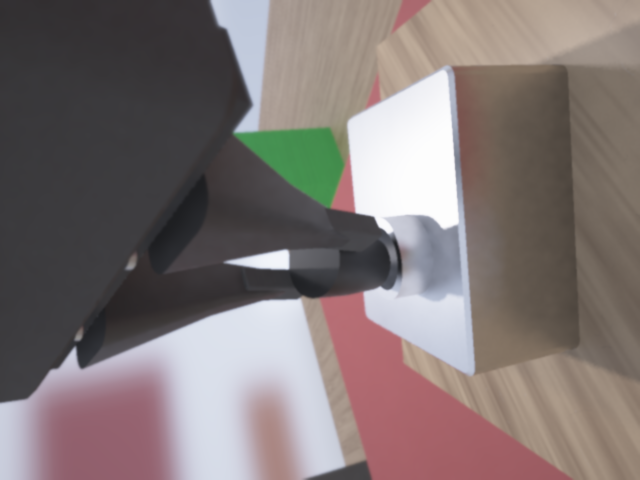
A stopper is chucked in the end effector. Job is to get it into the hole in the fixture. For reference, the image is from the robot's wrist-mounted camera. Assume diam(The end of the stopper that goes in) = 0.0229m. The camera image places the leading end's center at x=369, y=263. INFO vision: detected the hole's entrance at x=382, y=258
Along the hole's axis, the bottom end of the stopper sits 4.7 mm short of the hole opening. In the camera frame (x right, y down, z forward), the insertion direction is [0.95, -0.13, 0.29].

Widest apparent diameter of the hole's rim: 64 px
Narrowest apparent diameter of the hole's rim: 27 px
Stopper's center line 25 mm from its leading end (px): x=319, y=261
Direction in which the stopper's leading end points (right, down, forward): [0.73, 0.07, 0.68]
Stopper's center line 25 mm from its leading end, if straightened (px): x=303, y=274
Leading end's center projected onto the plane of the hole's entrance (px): x=381, y=261
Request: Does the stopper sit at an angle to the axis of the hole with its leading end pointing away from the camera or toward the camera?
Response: Away
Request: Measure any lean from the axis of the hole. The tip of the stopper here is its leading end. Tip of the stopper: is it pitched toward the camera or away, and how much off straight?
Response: Away, 27°
